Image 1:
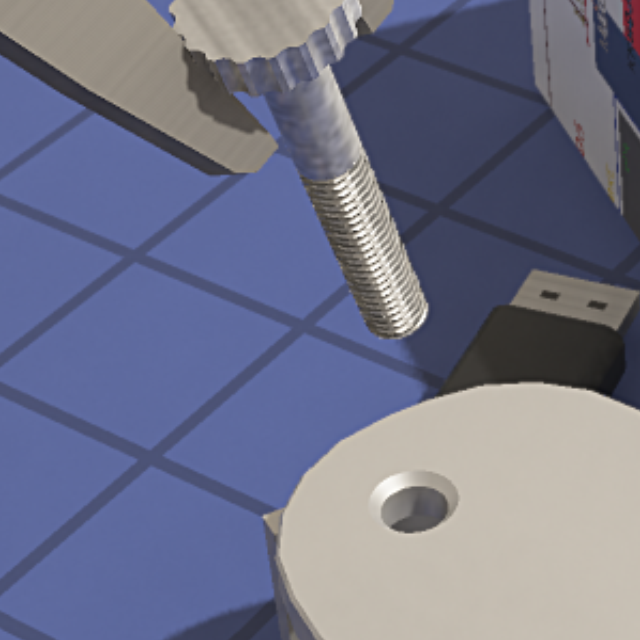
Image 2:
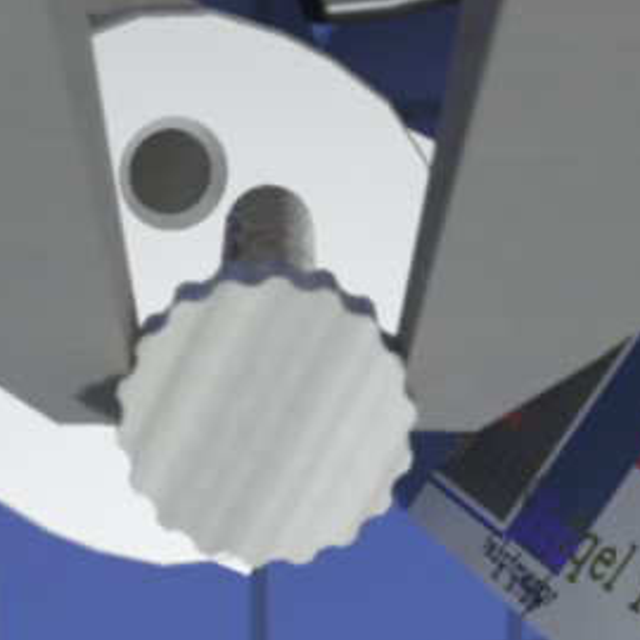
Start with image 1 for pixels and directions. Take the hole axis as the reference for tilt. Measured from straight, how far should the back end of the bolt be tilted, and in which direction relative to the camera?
13.7°, away from the camera
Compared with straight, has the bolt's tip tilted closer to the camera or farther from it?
Farther from the camera.
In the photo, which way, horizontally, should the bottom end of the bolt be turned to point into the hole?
Left
